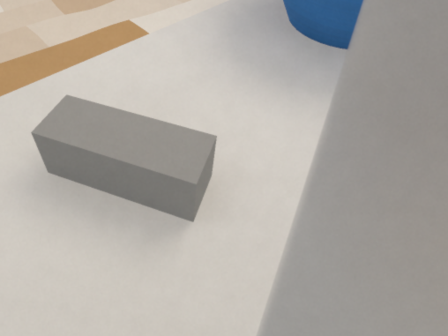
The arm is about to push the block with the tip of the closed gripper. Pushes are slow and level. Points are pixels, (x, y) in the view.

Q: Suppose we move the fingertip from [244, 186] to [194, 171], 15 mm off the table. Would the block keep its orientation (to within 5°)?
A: Yes
